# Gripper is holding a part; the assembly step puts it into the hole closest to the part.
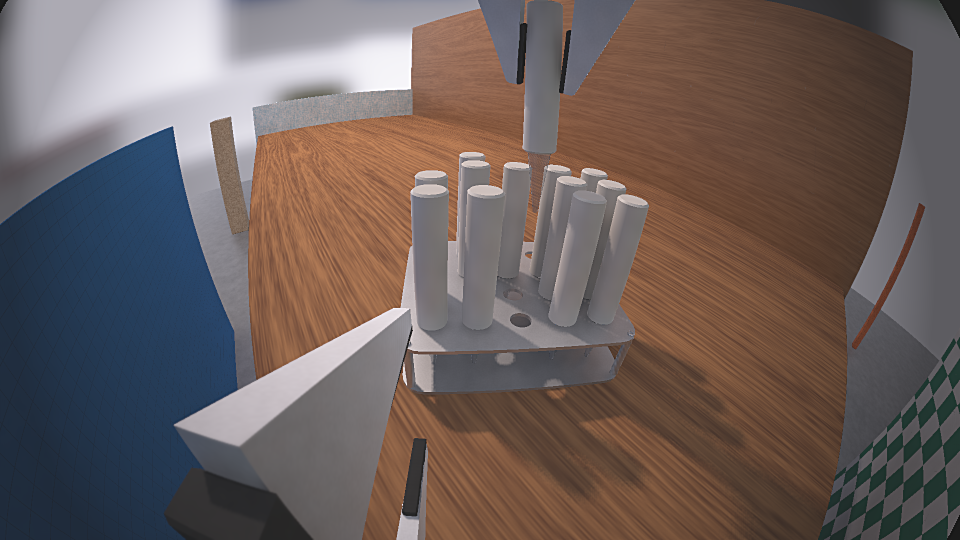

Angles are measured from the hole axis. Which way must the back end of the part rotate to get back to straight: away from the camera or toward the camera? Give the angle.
Away from the camera, 2°
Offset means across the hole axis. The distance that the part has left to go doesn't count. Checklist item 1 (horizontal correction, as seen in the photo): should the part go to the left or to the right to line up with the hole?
Left
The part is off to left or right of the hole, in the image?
Right
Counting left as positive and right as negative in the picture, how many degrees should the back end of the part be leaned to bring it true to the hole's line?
-3°
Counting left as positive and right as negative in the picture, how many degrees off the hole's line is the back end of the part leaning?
3°
